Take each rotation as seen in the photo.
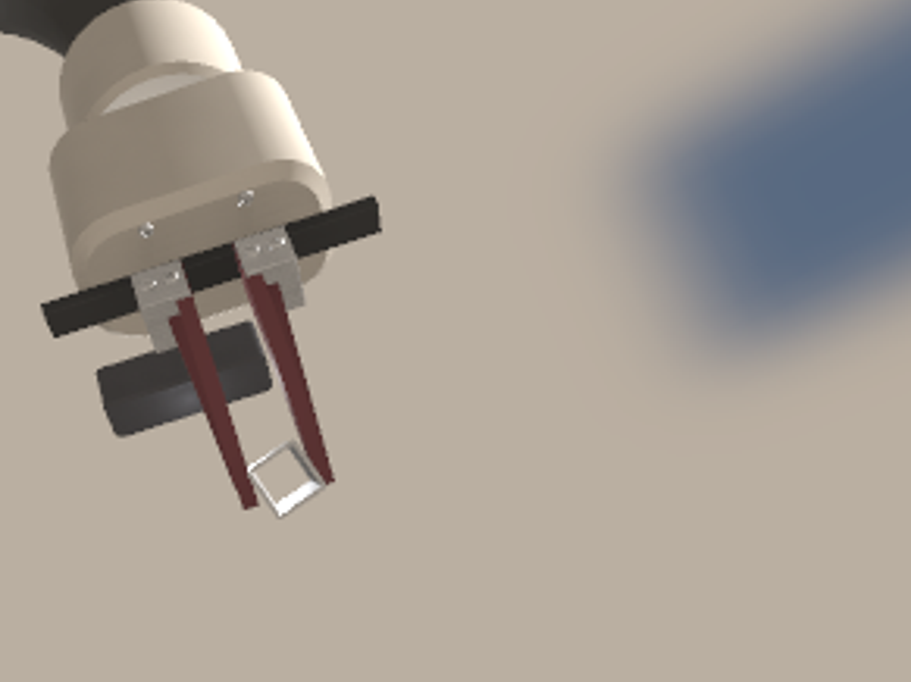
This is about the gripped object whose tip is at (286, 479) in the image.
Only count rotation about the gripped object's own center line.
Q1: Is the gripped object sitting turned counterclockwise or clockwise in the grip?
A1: Counterclockwise

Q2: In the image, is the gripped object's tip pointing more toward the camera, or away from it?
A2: Toward

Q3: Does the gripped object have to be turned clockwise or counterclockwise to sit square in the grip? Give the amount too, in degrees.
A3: 17° clockwise
